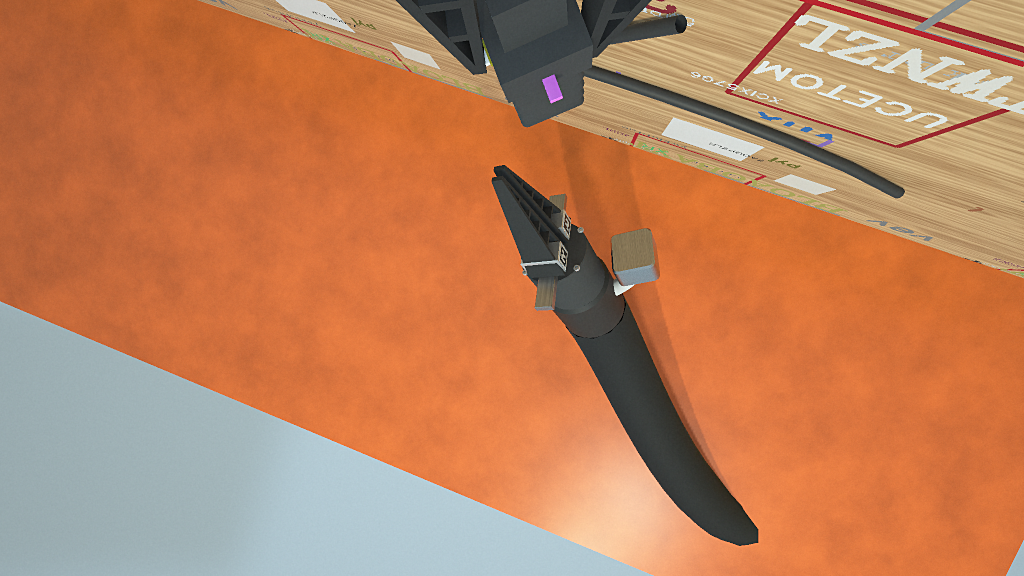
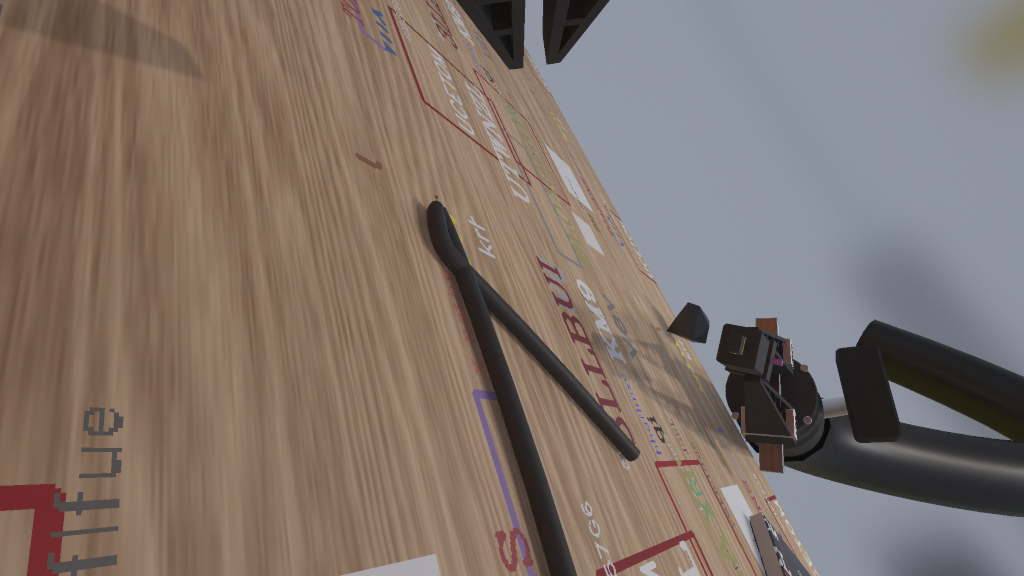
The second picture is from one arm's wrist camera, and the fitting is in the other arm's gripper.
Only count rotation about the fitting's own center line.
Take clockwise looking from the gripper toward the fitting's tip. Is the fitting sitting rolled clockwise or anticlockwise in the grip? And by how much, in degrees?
anticlockwise, 13°

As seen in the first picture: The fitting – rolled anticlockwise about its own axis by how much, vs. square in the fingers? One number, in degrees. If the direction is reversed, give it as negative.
13

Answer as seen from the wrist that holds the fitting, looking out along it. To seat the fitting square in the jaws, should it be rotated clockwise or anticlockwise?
clockwise

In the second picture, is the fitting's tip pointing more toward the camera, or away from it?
toward

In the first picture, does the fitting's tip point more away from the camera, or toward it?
away
